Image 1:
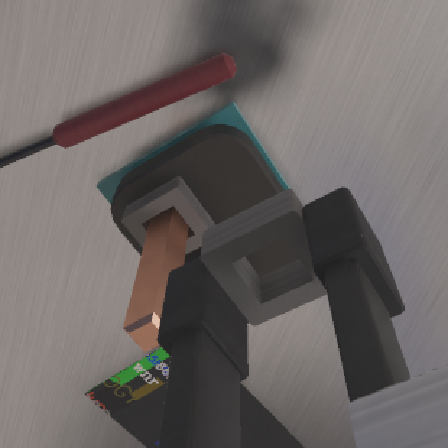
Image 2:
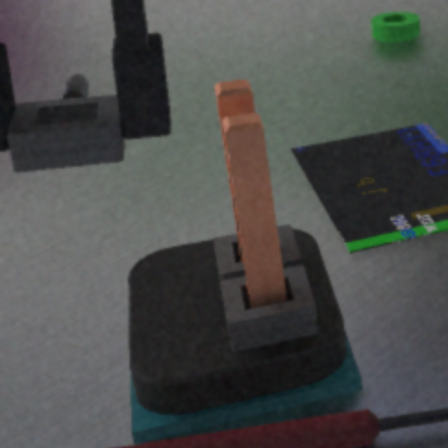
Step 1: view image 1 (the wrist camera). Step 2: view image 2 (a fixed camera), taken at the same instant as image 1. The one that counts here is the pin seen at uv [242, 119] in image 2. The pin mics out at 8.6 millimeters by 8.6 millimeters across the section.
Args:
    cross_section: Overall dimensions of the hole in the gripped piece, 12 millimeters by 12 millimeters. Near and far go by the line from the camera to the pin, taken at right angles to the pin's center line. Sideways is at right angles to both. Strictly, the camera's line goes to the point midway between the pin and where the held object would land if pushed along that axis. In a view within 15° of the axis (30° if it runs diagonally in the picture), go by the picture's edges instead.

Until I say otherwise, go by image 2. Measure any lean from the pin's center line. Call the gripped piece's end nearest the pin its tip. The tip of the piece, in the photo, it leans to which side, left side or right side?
left
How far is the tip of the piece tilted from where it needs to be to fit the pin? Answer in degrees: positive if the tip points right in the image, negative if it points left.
-3°
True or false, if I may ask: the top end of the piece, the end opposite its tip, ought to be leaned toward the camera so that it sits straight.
True
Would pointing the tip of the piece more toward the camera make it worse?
Yes
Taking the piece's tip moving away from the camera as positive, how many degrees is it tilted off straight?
-2°
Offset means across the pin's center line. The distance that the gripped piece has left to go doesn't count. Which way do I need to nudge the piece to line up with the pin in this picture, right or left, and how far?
Right, 36.2 mm
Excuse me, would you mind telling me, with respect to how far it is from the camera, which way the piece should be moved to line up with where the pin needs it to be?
Farther from the camera
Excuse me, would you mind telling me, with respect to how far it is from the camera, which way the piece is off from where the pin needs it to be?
Too near the camera
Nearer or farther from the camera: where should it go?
farther
